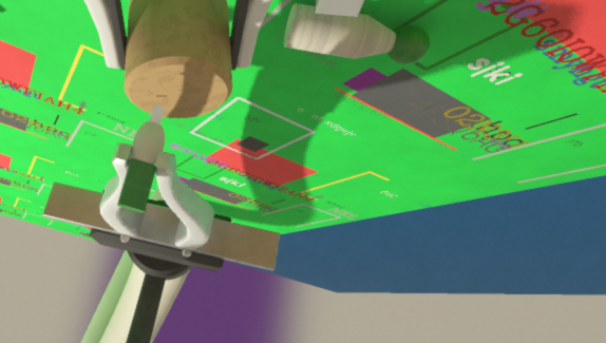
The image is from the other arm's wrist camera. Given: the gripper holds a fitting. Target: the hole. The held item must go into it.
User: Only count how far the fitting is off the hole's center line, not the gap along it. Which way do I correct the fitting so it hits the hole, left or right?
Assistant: right
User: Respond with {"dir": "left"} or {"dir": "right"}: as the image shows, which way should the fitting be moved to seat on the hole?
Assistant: {"dir": "right"}
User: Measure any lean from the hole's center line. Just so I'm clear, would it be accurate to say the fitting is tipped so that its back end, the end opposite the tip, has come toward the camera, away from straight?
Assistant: No
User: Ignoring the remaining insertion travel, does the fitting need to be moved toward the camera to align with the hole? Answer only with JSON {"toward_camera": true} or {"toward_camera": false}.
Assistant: {"toward_camera": false}
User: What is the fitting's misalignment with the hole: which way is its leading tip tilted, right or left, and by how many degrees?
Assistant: Right, 13.0 degrees
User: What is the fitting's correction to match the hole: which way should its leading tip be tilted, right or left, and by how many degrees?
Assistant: Left, 13.0 degrees
